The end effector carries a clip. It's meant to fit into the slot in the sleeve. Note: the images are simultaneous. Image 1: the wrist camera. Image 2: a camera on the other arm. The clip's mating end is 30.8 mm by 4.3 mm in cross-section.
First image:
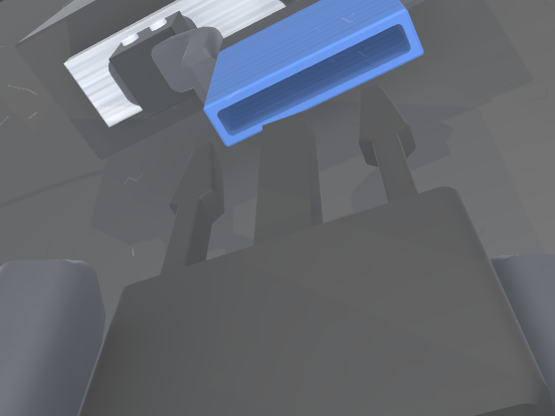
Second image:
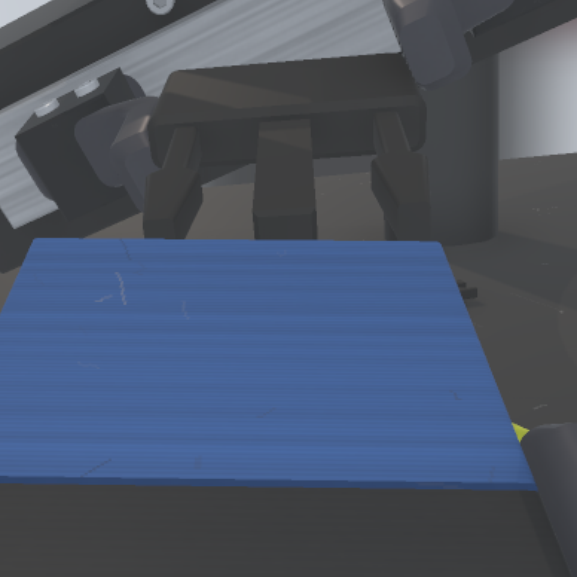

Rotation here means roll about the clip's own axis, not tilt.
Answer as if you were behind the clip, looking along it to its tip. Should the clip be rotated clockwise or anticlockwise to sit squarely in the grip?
clockwise
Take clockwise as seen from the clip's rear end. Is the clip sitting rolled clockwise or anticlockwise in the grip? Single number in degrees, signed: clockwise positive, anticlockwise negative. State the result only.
-21
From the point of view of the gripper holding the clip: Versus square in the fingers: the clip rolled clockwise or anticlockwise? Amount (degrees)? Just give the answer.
21° anticlockwise
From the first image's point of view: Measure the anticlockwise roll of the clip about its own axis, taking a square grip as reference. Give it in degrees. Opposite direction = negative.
21
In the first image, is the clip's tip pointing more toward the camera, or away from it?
away
